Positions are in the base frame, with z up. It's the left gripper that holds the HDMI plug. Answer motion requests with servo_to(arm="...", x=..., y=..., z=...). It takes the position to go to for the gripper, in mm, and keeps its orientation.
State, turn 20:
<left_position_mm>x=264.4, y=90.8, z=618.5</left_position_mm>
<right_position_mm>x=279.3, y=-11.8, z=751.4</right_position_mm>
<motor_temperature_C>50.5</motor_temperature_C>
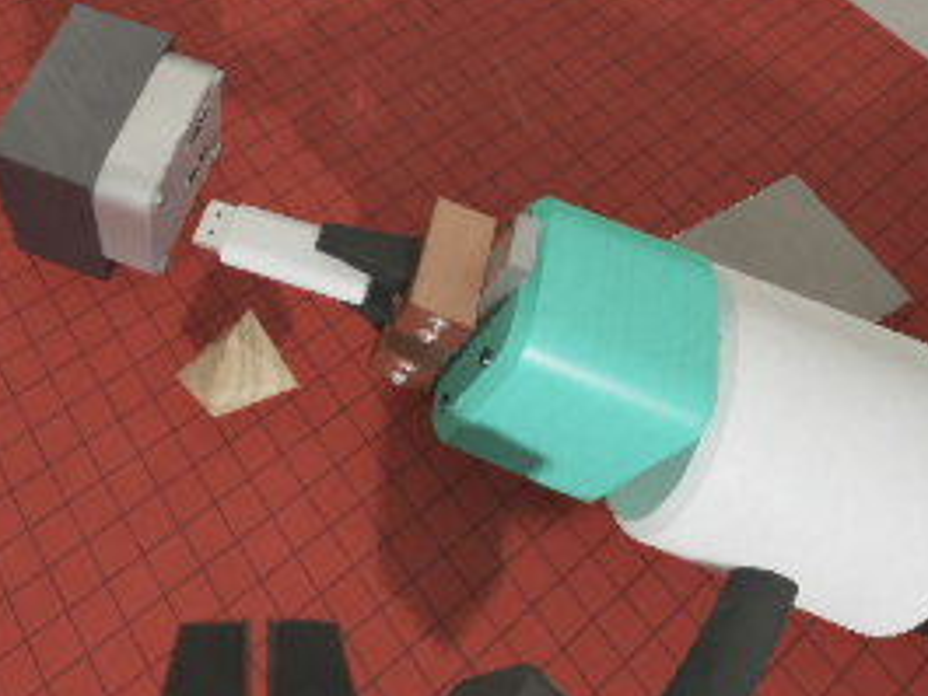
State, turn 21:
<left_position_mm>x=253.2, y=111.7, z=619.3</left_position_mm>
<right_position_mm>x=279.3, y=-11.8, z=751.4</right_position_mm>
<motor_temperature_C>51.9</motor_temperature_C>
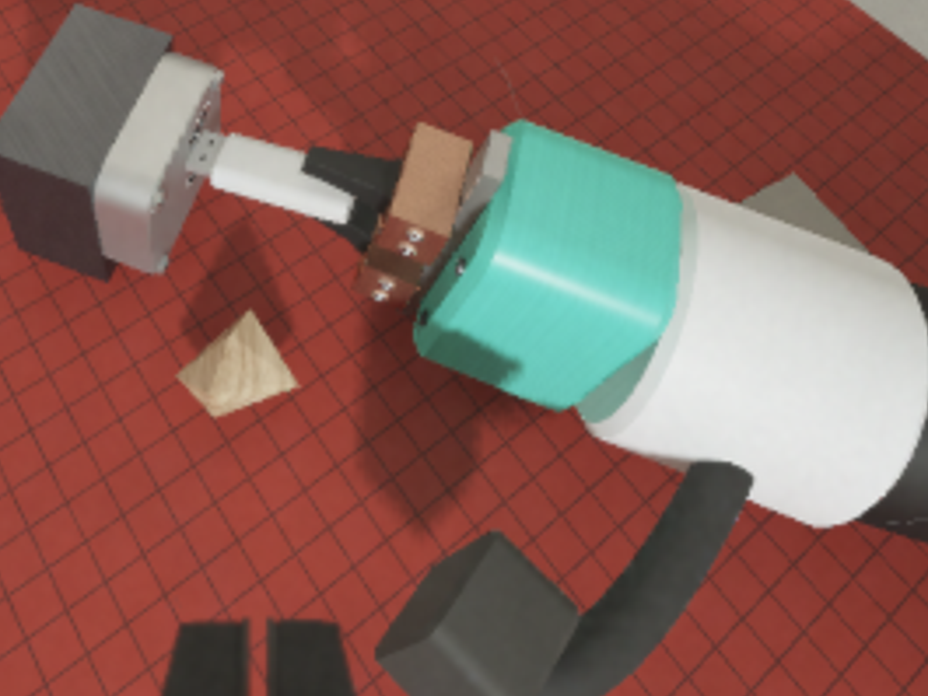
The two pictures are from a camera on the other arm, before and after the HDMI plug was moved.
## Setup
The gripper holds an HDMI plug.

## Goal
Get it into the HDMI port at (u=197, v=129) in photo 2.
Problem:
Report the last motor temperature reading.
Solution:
51.9 C

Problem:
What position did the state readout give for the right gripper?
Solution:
x=279.3, y=-11.8, z=751.4
